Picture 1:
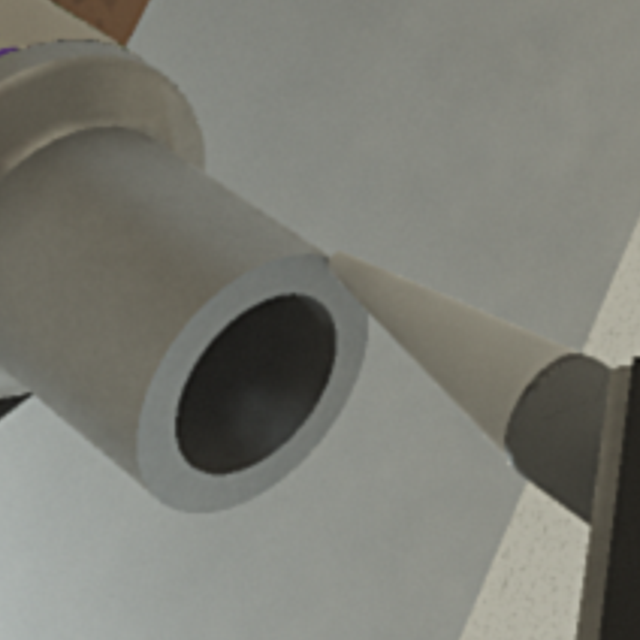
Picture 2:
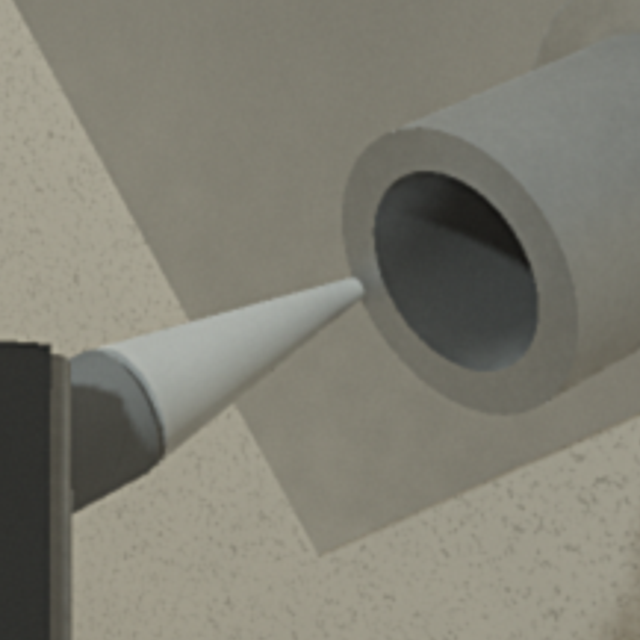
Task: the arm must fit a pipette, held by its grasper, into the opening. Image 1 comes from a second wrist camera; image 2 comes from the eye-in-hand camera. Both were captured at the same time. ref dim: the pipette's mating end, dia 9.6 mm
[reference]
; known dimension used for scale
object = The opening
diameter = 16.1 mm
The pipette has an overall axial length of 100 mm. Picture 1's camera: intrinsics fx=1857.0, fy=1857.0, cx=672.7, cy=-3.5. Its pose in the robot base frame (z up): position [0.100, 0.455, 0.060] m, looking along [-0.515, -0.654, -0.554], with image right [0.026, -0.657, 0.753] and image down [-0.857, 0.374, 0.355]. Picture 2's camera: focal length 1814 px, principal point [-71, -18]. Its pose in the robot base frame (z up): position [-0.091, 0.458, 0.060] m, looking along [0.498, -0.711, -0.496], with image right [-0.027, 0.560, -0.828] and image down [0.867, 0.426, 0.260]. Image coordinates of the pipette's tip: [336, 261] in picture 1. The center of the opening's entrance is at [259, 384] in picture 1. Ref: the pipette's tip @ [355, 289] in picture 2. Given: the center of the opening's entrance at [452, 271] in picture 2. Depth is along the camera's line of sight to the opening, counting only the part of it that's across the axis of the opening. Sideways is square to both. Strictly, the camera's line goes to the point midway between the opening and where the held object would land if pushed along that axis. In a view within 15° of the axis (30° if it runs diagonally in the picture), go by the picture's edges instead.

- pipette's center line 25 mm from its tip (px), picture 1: [553, 412]
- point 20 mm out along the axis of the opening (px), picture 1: [428, 511]
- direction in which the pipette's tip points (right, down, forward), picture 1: [-0.74, -0.36, 0.57]
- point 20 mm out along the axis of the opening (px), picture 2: [259, 367]
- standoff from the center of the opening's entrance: 0.2 mm
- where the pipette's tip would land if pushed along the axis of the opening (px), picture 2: [356, 288]
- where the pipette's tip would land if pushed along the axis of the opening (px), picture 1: [335, 260]
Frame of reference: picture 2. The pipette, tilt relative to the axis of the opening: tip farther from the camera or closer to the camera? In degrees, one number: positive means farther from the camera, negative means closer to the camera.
0.7
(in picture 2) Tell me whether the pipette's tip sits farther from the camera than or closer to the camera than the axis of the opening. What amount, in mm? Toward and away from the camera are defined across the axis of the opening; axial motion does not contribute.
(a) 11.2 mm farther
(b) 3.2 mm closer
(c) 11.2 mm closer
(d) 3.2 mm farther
a
